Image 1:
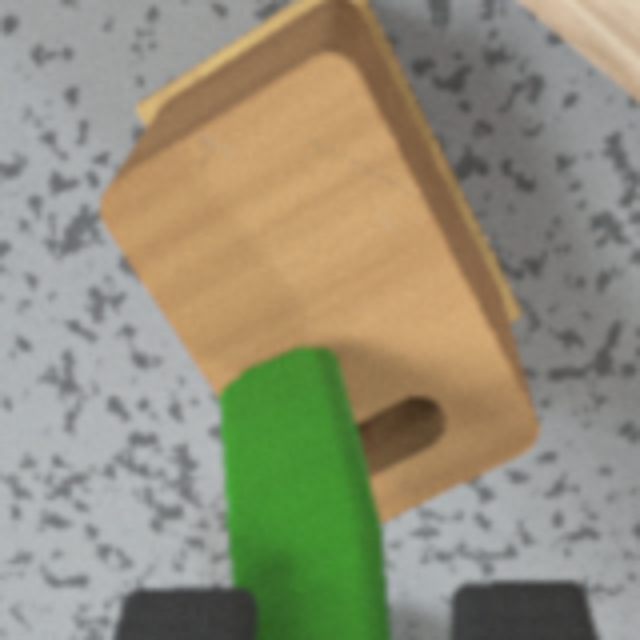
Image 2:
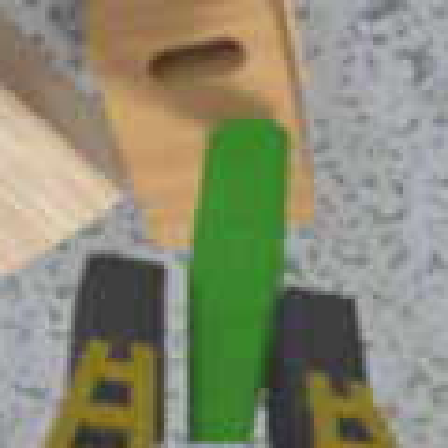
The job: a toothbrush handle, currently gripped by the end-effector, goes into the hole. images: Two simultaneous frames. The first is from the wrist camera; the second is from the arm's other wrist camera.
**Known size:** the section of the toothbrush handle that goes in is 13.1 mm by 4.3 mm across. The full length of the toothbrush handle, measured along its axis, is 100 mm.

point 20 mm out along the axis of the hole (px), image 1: (383, 529)
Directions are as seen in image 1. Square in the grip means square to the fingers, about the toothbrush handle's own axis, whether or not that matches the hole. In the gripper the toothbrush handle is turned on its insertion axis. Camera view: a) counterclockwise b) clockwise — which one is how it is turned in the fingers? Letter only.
a
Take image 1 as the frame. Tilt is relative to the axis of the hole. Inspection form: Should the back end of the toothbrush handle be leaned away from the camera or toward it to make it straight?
The back end should be leaned 2° toward the camera.
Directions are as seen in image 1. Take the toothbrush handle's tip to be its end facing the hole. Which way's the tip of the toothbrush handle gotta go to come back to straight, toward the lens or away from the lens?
Away
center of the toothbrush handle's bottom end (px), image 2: (249, 124)
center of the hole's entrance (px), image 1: (380, 442)
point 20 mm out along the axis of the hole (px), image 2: (199, 143)
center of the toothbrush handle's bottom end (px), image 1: (276, 367)
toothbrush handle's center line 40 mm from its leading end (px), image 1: (309, 573)
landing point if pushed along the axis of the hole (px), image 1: (277, 365)
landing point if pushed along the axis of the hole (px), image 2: (249, 122)
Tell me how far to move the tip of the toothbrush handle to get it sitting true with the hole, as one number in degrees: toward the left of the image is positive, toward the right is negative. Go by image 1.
-7°
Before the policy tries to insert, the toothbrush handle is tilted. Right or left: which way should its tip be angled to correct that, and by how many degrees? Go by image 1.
Right, 7 degrees
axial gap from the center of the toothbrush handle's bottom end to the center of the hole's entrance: 0.6 mm
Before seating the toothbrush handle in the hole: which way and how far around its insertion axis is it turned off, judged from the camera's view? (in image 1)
clockwise 8°
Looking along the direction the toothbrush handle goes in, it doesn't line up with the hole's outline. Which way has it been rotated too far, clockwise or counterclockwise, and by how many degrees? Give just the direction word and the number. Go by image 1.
clockwise 8
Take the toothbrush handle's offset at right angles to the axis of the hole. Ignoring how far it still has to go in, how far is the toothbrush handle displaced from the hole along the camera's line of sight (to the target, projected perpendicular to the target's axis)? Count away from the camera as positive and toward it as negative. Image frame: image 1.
-8.0 mm
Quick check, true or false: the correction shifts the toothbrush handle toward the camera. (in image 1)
False
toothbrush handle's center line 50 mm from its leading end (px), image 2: (228, 341)
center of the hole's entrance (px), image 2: (197, 61)
